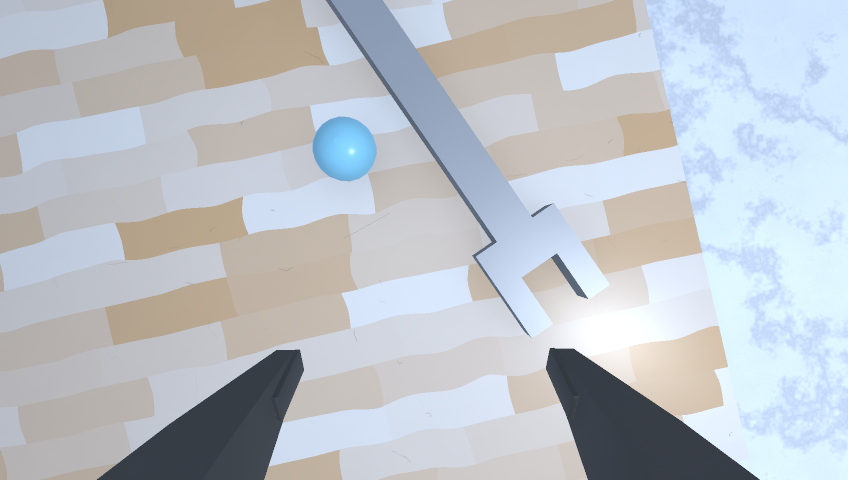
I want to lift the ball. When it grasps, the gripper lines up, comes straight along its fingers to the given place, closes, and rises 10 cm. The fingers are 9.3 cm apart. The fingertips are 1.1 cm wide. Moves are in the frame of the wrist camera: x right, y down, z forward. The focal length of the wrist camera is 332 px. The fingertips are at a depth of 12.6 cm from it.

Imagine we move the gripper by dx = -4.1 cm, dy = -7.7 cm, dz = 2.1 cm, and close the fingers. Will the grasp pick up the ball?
No
